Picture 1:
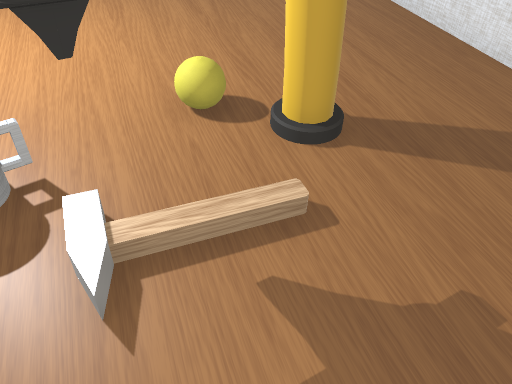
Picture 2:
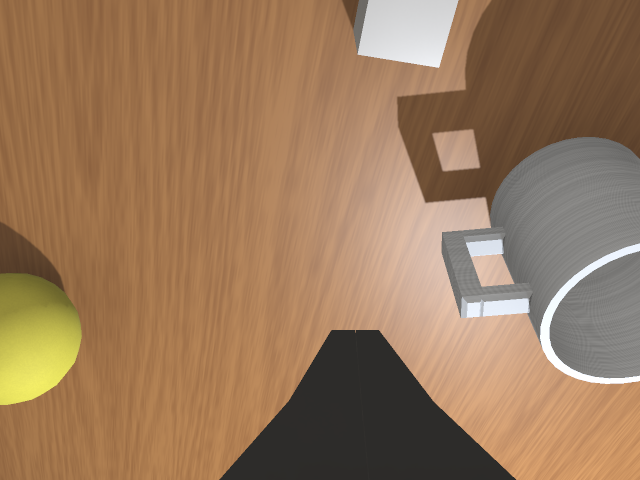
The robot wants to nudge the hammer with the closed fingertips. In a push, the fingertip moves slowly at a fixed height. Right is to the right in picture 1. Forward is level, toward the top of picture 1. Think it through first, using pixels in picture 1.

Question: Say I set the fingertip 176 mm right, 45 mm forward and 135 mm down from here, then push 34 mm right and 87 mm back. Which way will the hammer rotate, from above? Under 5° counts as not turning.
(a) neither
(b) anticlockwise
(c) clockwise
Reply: Center of mass: (101, 238)
Path: (273, 163) to (313, 220)
Looking along the push, its line passes 186 mm left of the center of mass.
Pushing on the left turns it clockwise.
Answer: c
